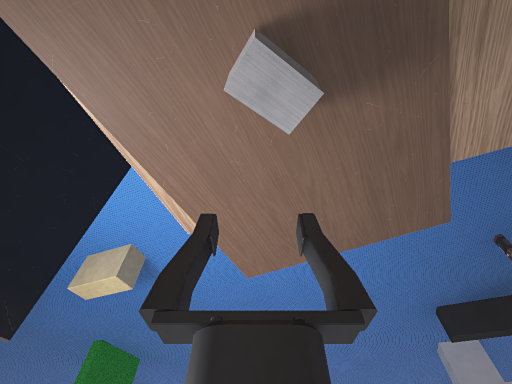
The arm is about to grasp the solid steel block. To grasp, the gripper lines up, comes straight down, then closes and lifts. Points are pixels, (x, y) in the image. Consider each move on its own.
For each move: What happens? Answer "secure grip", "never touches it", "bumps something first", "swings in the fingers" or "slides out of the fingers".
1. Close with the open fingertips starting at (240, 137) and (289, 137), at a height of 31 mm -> never touches it
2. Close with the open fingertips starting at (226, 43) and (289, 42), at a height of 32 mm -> slides out of the fingers
